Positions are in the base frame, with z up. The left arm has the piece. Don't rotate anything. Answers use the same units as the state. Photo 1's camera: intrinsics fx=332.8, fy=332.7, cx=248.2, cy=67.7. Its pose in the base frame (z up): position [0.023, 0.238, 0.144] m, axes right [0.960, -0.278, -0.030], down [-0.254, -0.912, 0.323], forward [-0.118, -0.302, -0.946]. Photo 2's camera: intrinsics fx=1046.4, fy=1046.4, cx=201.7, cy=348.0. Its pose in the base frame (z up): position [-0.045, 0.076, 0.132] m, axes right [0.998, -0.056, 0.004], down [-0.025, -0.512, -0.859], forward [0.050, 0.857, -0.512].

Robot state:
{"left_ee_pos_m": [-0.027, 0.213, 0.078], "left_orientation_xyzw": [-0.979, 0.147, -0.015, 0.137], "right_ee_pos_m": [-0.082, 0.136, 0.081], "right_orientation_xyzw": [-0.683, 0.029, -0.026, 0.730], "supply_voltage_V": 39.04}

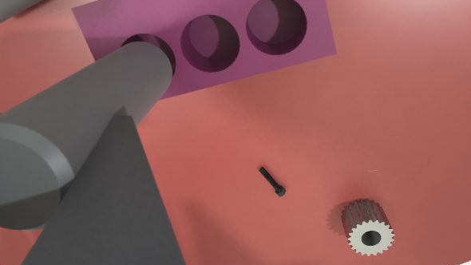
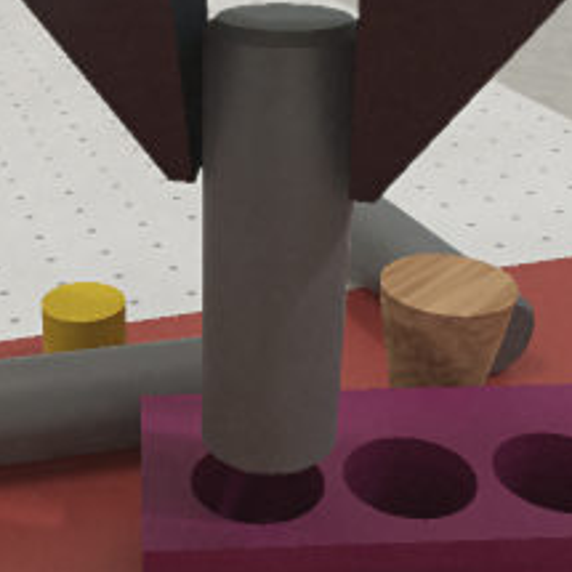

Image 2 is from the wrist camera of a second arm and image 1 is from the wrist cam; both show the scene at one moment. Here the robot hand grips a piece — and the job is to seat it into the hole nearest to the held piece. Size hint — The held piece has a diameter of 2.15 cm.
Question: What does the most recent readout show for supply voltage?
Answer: 39.04 V
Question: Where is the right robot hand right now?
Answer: [-0.082, 0.136, 0.081]
